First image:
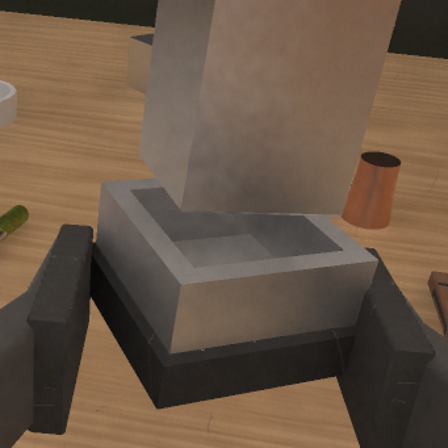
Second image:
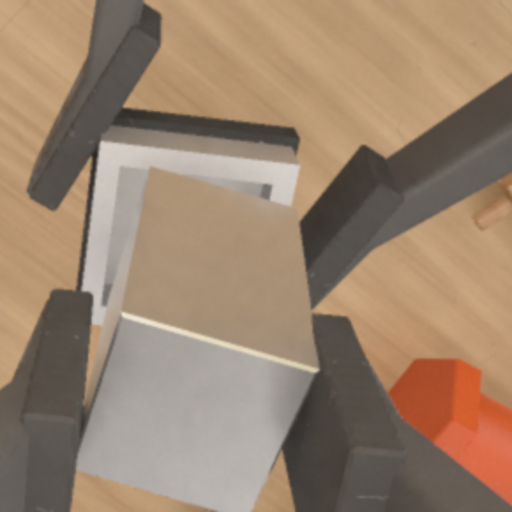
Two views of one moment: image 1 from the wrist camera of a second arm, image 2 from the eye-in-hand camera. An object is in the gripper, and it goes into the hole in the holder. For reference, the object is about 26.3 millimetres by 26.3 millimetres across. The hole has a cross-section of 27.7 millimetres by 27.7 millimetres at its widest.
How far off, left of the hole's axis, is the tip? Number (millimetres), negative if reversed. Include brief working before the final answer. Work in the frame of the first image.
Tip at [233, 184], hole at [232, 218]
Gap along the axis ≈ 7.5 mm
Pushed straight in, it lands at [225, 225]
Its miss has a component of 5.2 px left
Scale that way ≈ 5.85 px/mm
Offset = 5.2 / 5.85 = 0.9 mm
Answer: 0.9
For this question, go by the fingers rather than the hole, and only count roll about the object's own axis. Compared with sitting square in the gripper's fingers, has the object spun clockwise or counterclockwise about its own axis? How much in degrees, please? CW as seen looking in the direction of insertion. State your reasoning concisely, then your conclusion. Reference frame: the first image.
Across its tip, its midline runs from [159, 182] to [303, 187]
Square in the fingers, that would run from [164, 187] to [296, 182]
So it's rolled about 10° clockwise
Answer: clockwise, 10°
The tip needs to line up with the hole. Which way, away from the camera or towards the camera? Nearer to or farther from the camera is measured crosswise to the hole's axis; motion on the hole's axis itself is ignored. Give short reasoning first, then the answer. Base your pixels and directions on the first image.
The first image: tip at [233, 184], hole at [232, 218]
The second image: tip at [199, 253], hole at [183, 247]
Let g be the gap along the axis, d the offset away from the first image's camera, and s the offset to the right in the first image
s ≈ -0.9 mm
In the first image it looks 5.5 mm out along the axis: 0.9 g + 0.44 d = 5.5
In the second image it looks 2.7 mm across the axis (right is positive): -0.72 d - 0.7 s = 2.7
Solving: g = 7.5 mm, d = -2.9 mm
Answer: away
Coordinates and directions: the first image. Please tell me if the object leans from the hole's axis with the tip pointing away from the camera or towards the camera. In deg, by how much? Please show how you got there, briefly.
If it were straight, the object would be seen about 67° from end-on
It's seen about 72° from end-on
Its rear end leans 72 - 67 = 5° away from the camera, so its tip points towards the camera
Answer: towards, 5°
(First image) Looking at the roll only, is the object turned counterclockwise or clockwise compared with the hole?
clockwise
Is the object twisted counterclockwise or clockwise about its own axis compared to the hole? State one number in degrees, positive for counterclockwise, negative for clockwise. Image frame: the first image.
-9
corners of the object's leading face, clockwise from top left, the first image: [140, 157], [273, 163], [338, 216], [182, 212]
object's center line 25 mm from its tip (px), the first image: [264, 26]
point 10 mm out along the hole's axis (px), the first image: [242, 165]
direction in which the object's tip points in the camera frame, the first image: [-0.12, 0.88, 0.47]
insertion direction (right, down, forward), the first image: [-0.09, 0.83, 0.55]
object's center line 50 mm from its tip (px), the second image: [189, 402]
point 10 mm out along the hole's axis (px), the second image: [184, 266]
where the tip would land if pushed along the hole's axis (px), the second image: [197, 239]
